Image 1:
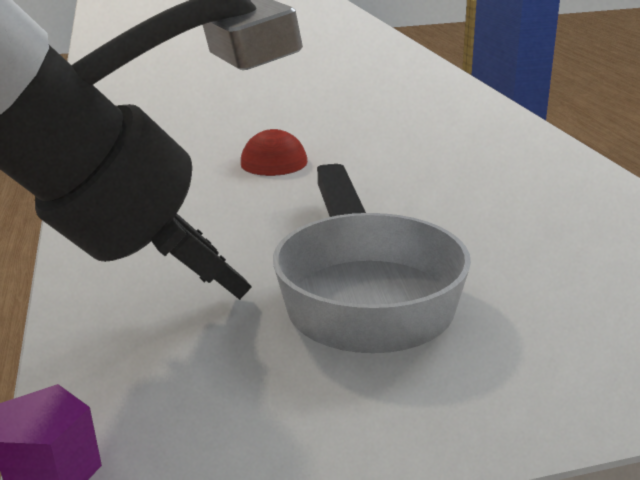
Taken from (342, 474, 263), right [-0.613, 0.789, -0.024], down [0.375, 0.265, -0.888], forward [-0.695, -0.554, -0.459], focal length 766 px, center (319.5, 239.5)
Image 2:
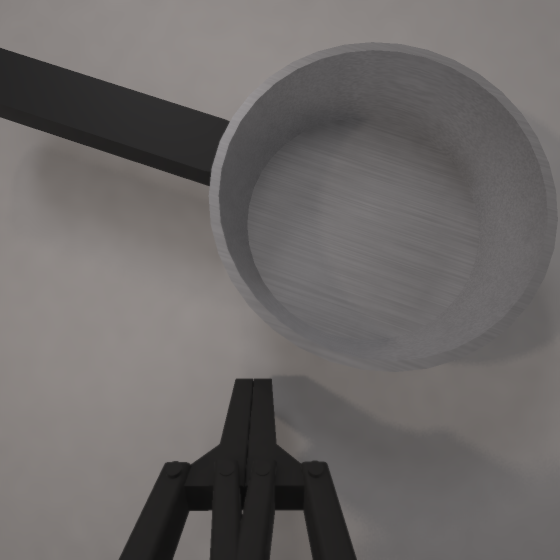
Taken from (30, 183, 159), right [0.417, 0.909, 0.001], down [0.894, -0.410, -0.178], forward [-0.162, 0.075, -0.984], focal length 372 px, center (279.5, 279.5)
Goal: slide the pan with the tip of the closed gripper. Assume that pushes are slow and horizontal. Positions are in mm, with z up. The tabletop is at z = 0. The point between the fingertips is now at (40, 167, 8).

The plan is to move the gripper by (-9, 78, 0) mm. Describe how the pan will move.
It slides, and turns counterclockwise by about 35° (seen from above).

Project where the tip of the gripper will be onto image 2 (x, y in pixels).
(417, 286)

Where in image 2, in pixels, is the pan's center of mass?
(345, 208)
